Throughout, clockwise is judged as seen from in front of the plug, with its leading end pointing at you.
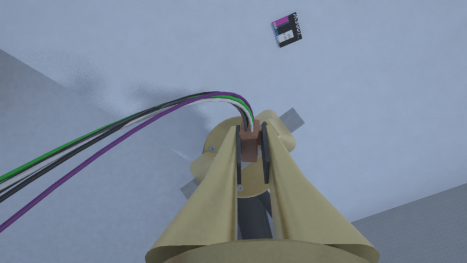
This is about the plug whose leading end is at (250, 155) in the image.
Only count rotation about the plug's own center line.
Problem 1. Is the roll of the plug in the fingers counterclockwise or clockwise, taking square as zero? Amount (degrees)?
Counterclockwise, 8°

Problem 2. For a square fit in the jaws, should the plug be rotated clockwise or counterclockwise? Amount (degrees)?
Clockwise, 8°
